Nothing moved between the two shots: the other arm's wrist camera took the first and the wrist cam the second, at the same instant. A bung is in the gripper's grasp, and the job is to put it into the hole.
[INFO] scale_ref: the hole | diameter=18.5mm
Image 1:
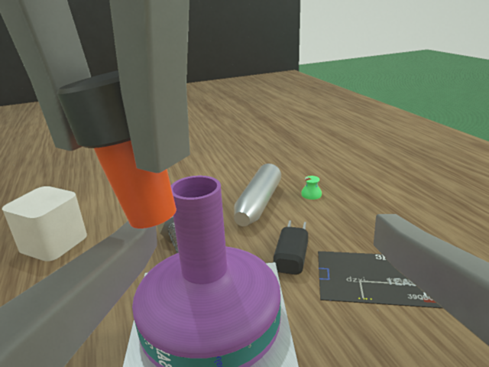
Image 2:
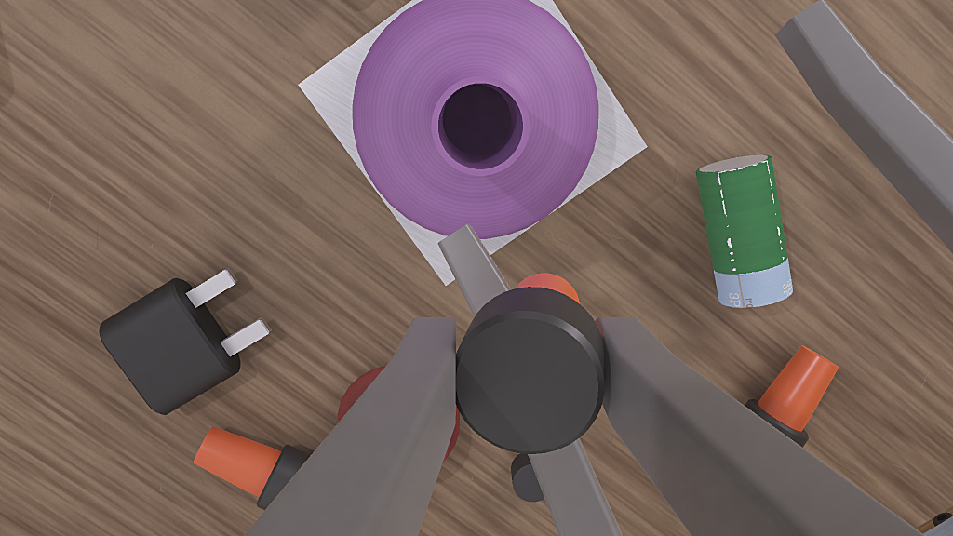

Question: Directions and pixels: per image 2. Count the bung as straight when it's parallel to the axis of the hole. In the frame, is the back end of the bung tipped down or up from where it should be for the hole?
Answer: down
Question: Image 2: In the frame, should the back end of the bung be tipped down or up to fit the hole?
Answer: up
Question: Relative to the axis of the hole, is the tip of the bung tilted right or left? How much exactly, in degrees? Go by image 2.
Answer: right, 10°
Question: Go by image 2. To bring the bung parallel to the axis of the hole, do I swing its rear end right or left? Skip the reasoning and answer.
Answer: right
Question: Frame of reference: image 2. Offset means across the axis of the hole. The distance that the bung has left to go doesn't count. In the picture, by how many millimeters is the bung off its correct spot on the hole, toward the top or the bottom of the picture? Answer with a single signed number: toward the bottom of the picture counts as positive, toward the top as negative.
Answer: +37.7 mm
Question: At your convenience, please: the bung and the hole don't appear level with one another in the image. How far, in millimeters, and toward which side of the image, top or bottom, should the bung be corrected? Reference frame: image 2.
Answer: Toward the top, 37.7 mm
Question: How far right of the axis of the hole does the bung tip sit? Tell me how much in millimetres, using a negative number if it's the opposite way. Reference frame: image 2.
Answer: 13.6
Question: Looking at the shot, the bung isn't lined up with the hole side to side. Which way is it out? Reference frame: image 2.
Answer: Right
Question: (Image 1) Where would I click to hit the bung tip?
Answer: (153, 215)
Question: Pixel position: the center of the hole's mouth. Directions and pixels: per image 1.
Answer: (195, 186)
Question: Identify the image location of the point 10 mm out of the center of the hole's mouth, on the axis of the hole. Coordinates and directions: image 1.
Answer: (192, 164)
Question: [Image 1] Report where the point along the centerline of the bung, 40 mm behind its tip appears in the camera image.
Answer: (108, 89)
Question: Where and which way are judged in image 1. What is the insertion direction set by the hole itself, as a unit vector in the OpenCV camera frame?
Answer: [0.04, 0.88, 0.47]
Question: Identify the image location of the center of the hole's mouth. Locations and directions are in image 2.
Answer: (480, 126)
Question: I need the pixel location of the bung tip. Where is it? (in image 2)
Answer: (544, 306)
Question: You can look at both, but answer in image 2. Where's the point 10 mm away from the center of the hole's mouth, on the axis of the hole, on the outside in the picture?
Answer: (481, 128)
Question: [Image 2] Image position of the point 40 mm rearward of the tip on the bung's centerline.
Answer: (528, 378)
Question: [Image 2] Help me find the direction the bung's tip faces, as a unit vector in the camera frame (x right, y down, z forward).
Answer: [0.15, -0.25, 0.96]
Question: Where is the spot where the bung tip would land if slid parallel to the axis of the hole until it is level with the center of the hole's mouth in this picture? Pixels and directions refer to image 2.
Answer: (539, 294)
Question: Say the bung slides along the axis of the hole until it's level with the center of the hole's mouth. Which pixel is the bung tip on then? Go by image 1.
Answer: (158, 243)
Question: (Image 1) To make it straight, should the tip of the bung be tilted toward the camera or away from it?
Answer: The tip should be tilted 5° away from the camera.
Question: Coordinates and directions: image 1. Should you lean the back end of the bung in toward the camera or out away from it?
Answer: toward
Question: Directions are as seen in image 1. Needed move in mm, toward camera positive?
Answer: -36.7 mm
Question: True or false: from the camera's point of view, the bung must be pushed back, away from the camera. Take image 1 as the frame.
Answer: True
